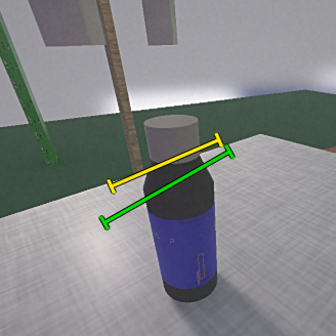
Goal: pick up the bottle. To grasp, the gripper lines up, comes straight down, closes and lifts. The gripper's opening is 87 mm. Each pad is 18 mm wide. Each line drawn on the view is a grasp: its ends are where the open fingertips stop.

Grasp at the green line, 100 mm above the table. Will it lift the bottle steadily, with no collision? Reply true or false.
false
